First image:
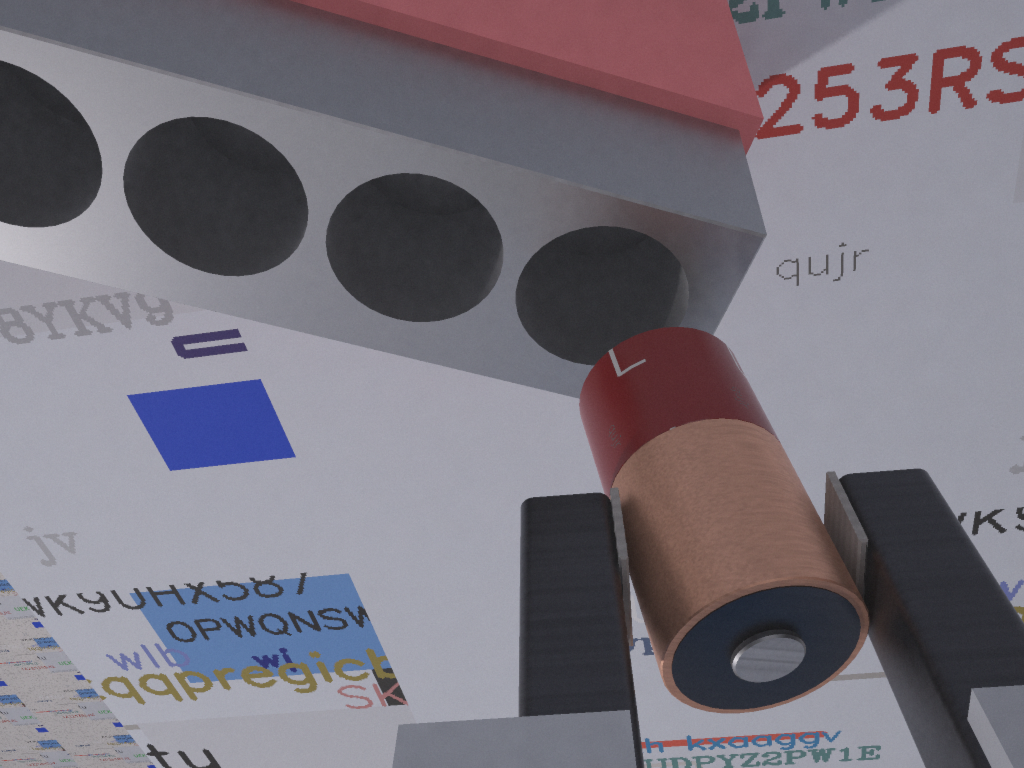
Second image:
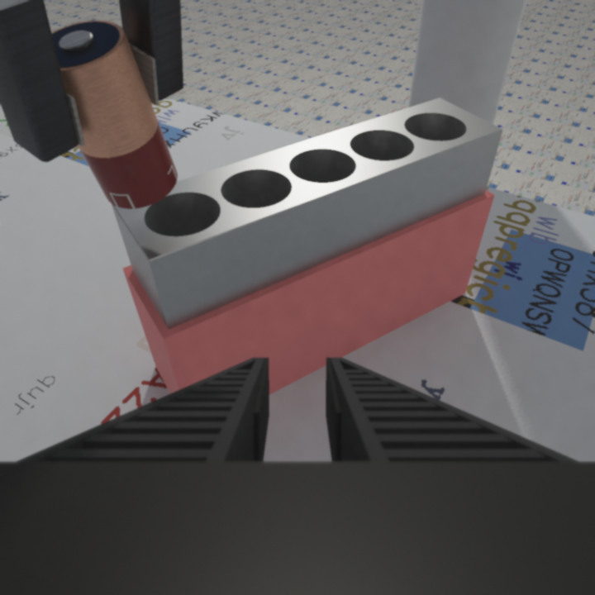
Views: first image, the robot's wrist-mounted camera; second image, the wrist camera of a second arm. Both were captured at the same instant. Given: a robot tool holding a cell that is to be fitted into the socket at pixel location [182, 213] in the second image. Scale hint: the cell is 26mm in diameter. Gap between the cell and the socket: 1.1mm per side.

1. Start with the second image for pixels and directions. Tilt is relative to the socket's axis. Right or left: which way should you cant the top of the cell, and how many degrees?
Right, 8 degrees
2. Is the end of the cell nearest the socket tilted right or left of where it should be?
right
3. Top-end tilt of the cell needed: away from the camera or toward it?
The top end needs tilting 8° away from the camera.
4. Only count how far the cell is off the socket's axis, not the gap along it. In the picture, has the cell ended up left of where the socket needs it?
Yes
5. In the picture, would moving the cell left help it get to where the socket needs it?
No
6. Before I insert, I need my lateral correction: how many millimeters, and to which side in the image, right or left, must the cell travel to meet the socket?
11.7 mm, right
